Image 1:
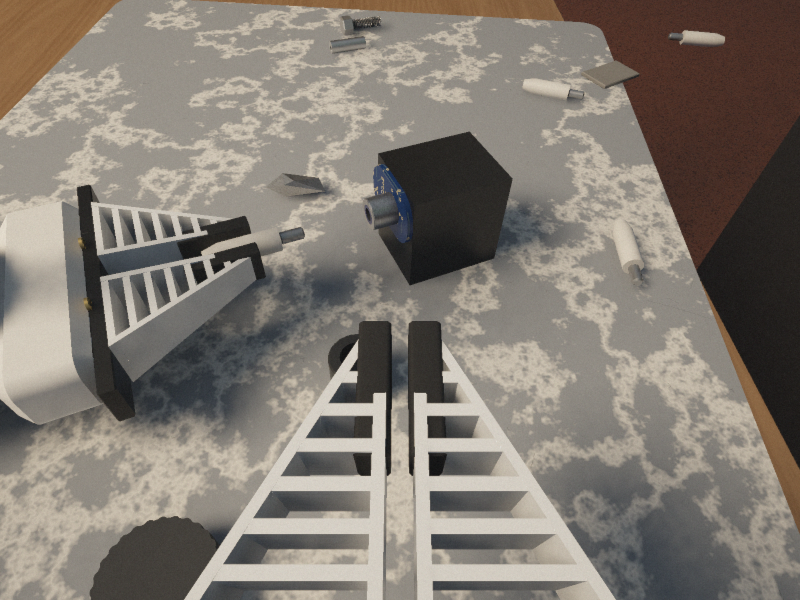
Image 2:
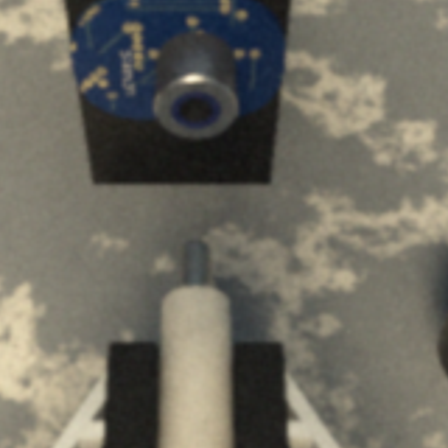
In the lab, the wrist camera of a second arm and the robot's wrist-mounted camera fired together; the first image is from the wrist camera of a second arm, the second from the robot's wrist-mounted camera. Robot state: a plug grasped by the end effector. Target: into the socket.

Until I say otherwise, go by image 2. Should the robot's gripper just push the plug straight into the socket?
Yes. It's lined up and straight, so guide it straight in.
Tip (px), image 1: (303, 232)
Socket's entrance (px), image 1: (368, 214)
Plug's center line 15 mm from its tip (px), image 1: (270, 241)
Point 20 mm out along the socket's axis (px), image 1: (326, 225)
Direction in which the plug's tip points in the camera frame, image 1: [0.91, -0.30, 0.28]
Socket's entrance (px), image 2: (195, 110)
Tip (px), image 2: (195, 247)
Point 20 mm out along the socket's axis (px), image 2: (195, 196)
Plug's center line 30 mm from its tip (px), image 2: (195, 417)
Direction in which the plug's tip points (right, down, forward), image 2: [0.00, -0.85, 0.53]
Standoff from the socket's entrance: 30.7 mm
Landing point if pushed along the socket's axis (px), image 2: (196, 110)
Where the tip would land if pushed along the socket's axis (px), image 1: (368, 214)
